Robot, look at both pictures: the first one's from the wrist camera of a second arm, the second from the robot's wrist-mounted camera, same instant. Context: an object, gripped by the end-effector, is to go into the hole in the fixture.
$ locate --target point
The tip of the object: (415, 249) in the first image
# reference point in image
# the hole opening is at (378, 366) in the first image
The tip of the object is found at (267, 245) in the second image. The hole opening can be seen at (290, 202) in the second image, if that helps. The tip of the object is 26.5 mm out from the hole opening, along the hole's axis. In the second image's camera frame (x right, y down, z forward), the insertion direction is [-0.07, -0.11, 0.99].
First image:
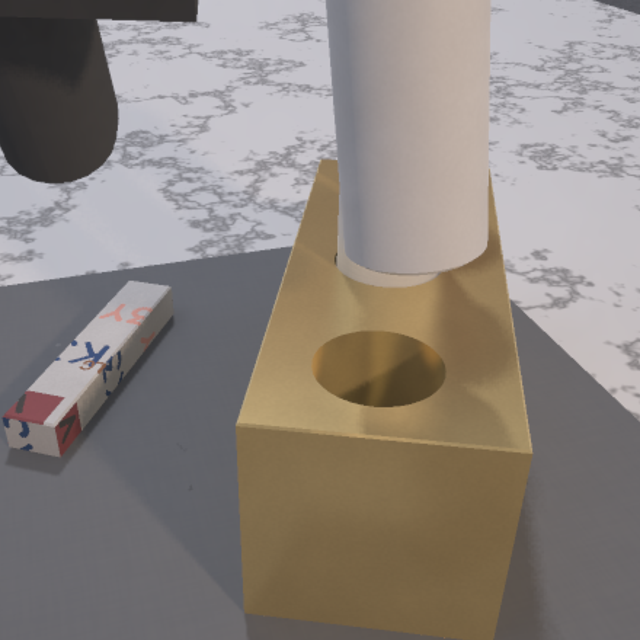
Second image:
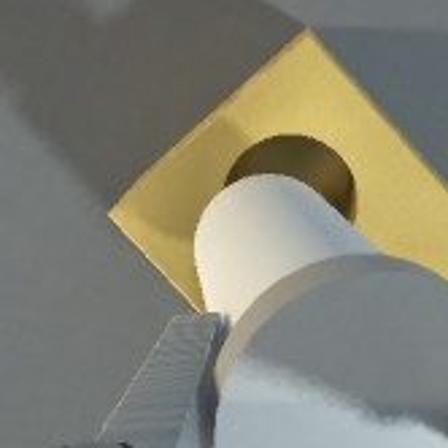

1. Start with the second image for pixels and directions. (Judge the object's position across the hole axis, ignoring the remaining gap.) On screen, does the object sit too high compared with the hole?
No
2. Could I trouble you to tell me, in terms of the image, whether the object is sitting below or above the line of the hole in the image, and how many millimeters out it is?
Below, 3.5 mm
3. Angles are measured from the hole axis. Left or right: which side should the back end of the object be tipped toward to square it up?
Left
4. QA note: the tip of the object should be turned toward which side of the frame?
Right
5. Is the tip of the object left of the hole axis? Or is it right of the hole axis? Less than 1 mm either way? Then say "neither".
left
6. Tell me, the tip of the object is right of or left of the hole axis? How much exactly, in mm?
3.8 mm left
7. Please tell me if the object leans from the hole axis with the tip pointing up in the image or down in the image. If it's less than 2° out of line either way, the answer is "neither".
neither
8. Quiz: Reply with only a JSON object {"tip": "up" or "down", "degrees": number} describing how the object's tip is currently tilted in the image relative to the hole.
{"tip": "down", "degrees": 1.5}
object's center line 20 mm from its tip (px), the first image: (411, 140)
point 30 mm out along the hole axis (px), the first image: (388, 230)
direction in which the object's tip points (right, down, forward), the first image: [0.10, 0.87, 0.48]
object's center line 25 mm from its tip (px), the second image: (282, 271)
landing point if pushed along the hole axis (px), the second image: (271, 219)
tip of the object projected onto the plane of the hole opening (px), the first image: (404, 368)
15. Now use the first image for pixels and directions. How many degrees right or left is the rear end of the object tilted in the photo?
6.5° left.
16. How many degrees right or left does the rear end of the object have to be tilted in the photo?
6.5° right.
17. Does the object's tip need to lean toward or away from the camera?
It needs to lean away from the camera.
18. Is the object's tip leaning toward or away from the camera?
It's leaning toward the camera.
